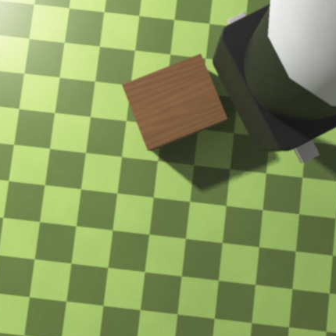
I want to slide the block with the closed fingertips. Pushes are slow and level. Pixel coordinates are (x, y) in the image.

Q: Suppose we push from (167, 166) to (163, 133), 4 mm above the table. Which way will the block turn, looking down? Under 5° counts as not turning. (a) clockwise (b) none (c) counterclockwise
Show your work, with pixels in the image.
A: In the image, it goes mostly up.
The center of mass is at (174, 104).
The push's line passes left of the center of mass.
Pushing up, left of the center of mass, turns it clockwise.
Answer: a
